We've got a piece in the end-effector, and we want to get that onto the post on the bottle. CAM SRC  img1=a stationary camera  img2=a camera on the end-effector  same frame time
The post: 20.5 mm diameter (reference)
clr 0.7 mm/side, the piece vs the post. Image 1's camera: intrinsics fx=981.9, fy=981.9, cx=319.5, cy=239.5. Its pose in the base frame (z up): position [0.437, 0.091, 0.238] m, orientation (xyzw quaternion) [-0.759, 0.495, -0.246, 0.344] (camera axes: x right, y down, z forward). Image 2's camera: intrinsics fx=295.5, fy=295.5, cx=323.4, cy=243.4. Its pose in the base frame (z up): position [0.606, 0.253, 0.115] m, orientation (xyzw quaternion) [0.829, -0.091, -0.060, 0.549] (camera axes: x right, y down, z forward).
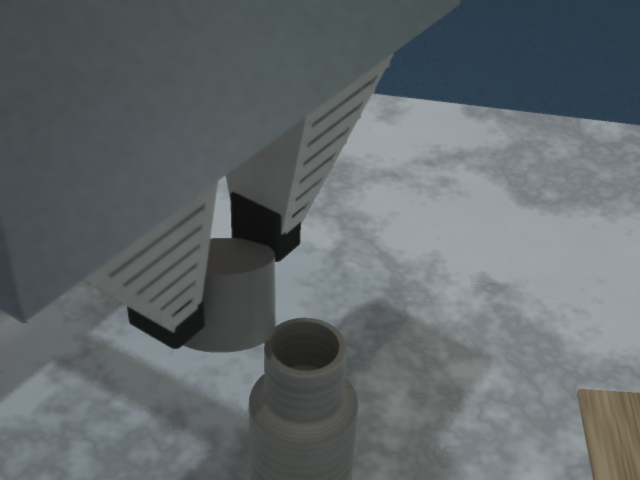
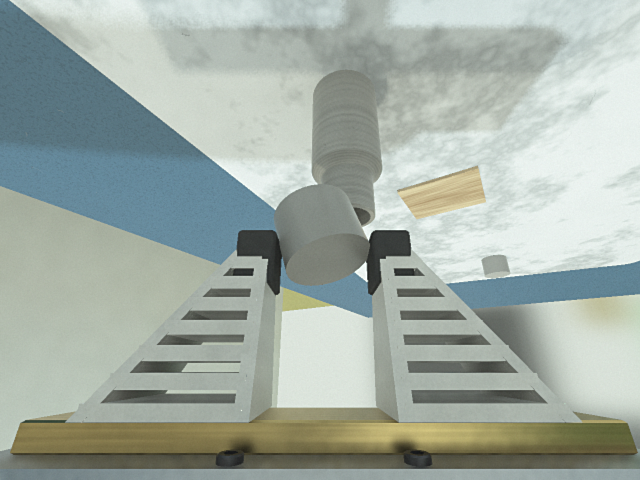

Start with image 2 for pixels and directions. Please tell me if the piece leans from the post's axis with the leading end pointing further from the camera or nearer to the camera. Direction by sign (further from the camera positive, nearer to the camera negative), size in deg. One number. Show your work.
Leading end at [312, 213]
10 mm back along its center line: [320, 237]
If it were straight, that would be at [311, 242]
The difference has a component of 2.8 px nearer to the camera
At about 1.33 px/mm, that's 2.8 / 1.33 = 2.1 mm
Its rear end leans asin(2.1 / 10) = 12° that way, so its leading end points further from the camera
Answer: 12
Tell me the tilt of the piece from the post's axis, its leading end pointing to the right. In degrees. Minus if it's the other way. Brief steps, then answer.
Leading end at [312, 213]
10 mm back along its center line: [320, 237]
If it were straight, that would be at [311, 242]
The difference has a component of 9.2 px to the right
At about 3.26 px/mm, that's 9.2 / 3.26 = 2.8 mm
Its rear end leans asin(2.8 / 10) = 16° that way, so its leading end points to the left
Answer: -16
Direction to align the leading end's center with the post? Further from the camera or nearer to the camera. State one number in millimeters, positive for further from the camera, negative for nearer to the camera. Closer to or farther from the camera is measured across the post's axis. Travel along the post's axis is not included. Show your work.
Image 2: leading end at [312, 213], post at [348, 218]
Image 1: leading end at [223, 330], post at [305, 345]
Let g be the gap along the axis, d the offset away from image 2's camera, and s the offset to the right in image 2
s ≈ -12.5 mm
In image 2 it looks -2.0 mm out along the axis: 0.88 g + 0.47 d + 0.03 s = -2.0
In image 1 it looks -20.0 mm across the axis (right is positive): 0.84 d + 0.54 s = -20.0
Solving: g = 6.6 mm, d = -15.8 mm
Answer: 15.8
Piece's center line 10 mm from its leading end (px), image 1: [222, 291]
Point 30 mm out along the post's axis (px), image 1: [308, 253]
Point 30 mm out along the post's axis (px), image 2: [351, 296]
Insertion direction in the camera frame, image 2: [0.00, -0.92, 0.39]
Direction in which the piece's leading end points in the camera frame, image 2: [-0.27, -0.78, 0.57]
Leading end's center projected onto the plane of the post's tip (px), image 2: [312, 196]
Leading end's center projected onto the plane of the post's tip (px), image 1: [224, 348]
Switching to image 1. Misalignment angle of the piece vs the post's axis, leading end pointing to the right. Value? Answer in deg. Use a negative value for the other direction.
0
